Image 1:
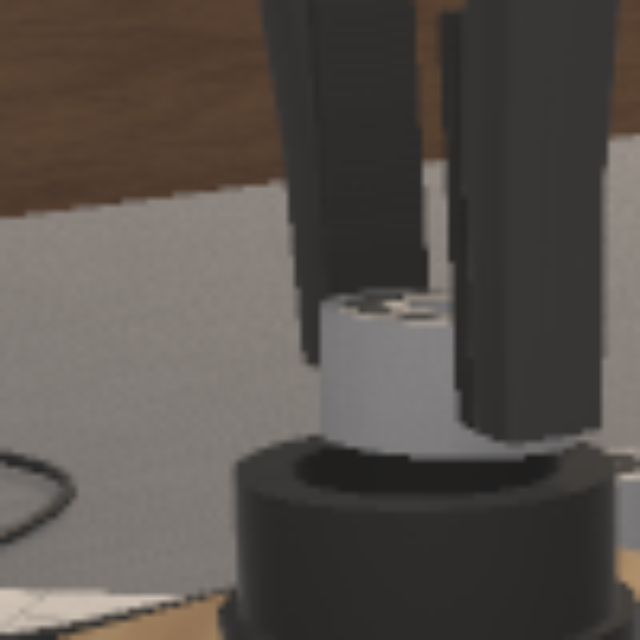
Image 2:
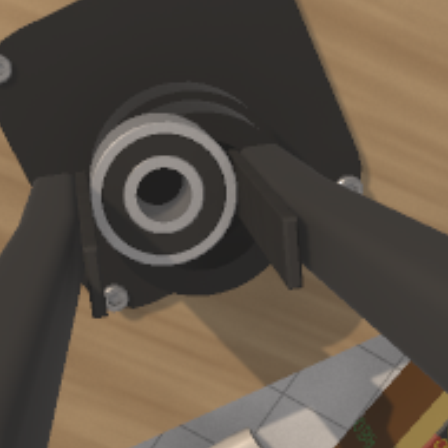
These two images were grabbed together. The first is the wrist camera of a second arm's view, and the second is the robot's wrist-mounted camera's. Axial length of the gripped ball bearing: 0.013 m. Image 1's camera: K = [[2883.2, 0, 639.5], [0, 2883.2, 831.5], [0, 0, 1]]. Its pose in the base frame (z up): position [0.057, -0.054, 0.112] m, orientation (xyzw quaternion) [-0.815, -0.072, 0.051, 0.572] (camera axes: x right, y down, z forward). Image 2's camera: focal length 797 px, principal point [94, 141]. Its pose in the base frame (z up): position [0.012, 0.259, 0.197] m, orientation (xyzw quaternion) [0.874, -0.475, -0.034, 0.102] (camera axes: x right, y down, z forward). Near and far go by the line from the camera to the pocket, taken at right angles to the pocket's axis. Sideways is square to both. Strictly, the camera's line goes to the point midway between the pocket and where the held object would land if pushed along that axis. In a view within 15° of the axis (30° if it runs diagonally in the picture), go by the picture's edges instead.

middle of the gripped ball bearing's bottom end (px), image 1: [450, 434]
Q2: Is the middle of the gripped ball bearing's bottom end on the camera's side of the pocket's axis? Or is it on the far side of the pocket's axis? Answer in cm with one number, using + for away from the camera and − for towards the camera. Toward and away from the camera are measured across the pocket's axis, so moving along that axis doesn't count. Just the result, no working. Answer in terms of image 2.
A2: -0.89
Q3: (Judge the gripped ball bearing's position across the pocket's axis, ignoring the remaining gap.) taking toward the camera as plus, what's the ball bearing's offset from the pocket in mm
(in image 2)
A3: +8.9 mm
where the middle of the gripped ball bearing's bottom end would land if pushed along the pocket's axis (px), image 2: [156, 178]
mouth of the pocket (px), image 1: [425, 465]
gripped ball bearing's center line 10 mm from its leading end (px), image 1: [451, 334]
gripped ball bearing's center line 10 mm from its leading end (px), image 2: [162, 191]
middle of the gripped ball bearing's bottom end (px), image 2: [157, 180]
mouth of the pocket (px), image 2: [200, 206]
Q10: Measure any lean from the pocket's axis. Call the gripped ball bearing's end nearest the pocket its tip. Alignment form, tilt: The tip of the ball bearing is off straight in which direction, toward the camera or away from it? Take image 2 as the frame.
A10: The tip is off straight by 3° away from the camera.
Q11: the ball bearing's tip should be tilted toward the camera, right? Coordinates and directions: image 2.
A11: yes
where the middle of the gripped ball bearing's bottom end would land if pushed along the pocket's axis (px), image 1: [450, 443]
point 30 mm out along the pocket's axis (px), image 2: [232, 261]
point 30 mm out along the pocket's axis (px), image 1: [417, 149]
